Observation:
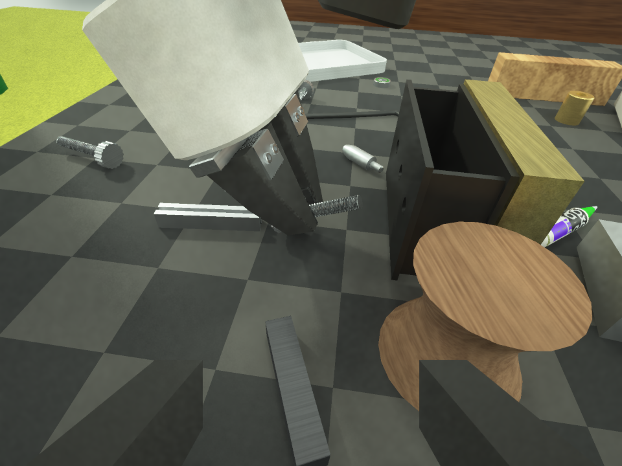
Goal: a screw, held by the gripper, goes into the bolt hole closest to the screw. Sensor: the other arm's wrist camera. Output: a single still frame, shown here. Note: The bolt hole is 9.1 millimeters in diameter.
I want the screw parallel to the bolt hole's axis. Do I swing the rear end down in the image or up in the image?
up
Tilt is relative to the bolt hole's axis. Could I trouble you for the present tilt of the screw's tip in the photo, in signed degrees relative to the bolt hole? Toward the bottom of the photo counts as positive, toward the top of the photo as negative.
-17°
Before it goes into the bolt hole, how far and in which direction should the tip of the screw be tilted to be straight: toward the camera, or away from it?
22° away from the camera
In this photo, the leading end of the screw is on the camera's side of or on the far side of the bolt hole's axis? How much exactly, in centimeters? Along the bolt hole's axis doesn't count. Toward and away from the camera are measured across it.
Can't tell exactly from this view: probably between 0.80 cm to the far side and 2.00 cm to the far side. I'd look again from closer, or from another side.
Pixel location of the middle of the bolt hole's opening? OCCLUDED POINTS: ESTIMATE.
[403, 206]
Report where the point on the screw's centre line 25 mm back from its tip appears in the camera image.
[318, 209]
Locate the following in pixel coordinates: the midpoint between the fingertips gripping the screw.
[306, 221]
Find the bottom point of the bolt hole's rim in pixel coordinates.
[402, 215]
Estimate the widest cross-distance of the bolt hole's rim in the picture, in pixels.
19 px
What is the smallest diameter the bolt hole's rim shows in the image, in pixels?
3 px
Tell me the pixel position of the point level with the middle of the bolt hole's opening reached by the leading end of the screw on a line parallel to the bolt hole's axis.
[400, 206]
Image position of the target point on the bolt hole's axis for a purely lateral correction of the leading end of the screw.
[361, 201]
